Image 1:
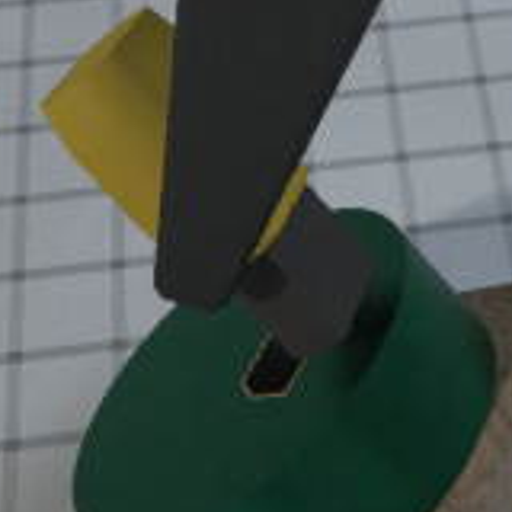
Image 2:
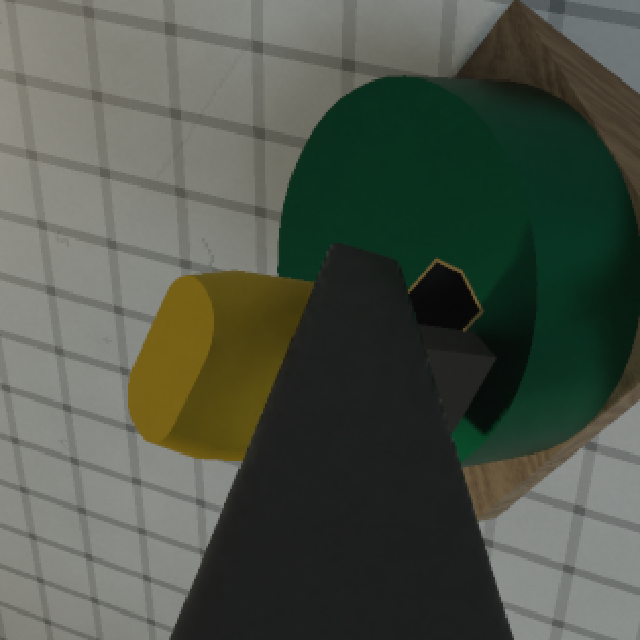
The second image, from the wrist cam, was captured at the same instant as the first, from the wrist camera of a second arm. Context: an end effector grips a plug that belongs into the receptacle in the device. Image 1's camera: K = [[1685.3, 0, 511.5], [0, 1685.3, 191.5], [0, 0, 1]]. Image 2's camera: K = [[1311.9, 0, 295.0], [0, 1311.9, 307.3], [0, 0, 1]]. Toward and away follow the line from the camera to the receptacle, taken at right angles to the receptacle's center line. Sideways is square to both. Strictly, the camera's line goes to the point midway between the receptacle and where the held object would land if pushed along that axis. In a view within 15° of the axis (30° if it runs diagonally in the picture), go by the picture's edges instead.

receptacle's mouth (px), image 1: x=290, y=341
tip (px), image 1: x=335, y=316
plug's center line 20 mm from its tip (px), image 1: x=220, y=192
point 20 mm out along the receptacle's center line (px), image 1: x=182, y=232
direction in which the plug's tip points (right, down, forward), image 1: [0.61, 0.73, 0.31]
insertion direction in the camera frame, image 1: [0.57, 0.67, 0.48]
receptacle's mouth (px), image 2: x=429, y=317
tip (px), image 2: x=448, y=389
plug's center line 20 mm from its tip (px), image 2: x=322, y=376
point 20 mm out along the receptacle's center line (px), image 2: x=304, y=329
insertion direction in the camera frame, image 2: [0.81, -0.07, 0.58]
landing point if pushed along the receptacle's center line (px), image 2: x=464, y=387
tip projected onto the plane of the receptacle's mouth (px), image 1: x=349, y=330
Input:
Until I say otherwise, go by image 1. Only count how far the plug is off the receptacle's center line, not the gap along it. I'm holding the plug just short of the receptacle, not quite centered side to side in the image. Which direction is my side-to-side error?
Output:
Rightward.
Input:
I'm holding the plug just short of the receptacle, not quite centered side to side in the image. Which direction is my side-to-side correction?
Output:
Leftward.
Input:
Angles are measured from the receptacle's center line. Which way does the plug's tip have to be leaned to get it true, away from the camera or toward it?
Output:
Away
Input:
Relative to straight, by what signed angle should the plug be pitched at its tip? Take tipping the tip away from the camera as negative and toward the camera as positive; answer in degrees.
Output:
-10°
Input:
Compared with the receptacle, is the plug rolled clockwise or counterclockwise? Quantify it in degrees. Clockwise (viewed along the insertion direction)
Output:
21 degrees counterclockwise
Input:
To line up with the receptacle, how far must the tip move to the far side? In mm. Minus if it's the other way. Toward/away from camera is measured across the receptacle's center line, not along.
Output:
9
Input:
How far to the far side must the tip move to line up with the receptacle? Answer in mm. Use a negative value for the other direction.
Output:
9
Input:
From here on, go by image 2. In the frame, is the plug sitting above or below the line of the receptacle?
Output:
Below
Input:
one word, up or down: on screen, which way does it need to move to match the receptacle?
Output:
up
